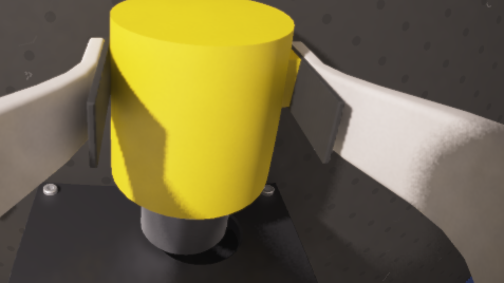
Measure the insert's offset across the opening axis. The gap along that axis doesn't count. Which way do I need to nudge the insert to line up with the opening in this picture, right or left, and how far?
Right, 5.5 mm
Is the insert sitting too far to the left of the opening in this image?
Yes
